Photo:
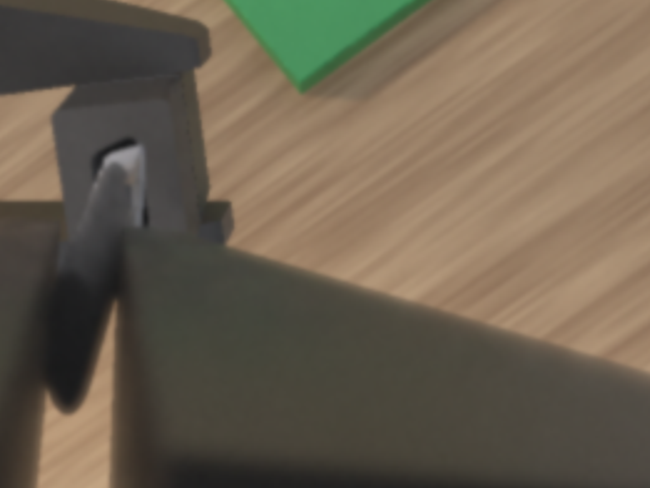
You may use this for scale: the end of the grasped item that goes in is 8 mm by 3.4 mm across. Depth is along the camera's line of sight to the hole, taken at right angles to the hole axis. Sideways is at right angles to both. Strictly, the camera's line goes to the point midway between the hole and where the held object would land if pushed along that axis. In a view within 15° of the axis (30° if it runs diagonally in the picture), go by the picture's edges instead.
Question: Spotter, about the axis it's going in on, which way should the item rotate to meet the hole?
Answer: Counterclockwise
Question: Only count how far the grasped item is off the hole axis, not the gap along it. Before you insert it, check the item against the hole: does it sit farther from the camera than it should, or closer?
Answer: Closer
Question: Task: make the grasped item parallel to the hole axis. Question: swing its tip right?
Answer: Yes
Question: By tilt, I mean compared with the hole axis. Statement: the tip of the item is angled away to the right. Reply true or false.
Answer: false
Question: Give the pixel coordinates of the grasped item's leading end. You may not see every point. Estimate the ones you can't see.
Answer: (124, 186)
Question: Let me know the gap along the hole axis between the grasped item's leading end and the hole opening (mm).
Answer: 4.7 mm
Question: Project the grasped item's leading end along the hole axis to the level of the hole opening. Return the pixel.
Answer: (131, 172)
